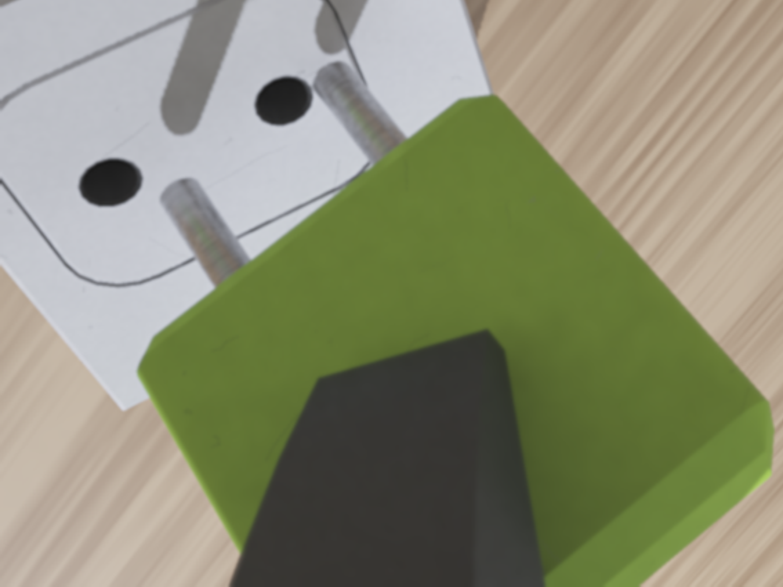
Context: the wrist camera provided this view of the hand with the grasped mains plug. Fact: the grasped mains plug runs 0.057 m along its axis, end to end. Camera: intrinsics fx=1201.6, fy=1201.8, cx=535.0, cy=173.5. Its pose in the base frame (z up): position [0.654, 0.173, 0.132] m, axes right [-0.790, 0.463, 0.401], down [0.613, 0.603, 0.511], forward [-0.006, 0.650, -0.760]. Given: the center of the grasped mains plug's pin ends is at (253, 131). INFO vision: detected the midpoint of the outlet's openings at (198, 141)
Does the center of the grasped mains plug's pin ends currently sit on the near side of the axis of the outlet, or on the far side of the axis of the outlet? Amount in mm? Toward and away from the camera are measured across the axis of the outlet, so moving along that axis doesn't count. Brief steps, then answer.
Leading end at (253, 131), outlet at (198, 141)
Gap along the axis ≈ 2.8 mm
Pushed straight in, it lands at (246, 116)
Its miss has a component of 5.3 px to the near side
Scale that way ≈ 7.83 px/mm
Offset = 5.3 / 7.83 = 0.7 mm
=> 0.7 mm to the near side
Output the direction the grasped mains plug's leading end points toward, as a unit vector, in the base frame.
[0.05, -0.38, -0.92]
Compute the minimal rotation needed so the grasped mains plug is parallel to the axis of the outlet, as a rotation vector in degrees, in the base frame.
[16, 4, -1]
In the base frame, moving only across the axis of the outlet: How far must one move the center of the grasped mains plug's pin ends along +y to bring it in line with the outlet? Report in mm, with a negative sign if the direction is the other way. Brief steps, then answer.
Move right ≈ -5.4 mm, along [-0.95, 0.32, -0.01]
Move to the far side ≈ 0.7 mm, along [0.32, 0.94, -0.11]
y: -5.4 × 0.32 + 0.7 × 0.94 = -1.1 mm
=> -1.1
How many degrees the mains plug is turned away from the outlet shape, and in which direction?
10° counterclockwise
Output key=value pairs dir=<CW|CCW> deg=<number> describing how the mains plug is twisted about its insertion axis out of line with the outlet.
dir=CCW deg=10
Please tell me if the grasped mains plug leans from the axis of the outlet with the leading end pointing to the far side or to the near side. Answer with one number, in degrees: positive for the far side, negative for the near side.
-14
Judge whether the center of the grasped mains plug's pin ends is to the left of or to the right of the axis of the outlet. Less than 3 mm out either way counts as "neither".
Right
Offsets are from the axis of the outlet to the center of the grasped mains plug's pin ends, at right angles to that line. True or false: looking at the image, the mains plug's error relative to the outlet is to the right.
True
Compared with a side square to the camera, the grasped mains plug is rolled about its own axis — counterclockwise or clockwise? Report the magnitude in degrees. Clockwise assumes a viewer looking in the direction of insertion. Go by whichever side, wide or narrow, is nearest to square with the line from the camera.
5° counterclockwise
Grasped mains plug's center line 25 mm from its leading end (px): (384, 311)
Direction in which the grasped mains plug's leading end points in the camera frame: [-0.58, -0.67, 0.45]
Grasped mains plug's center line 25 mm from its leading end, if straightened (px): (330, 295)
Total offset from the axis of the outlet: 5.4 mm
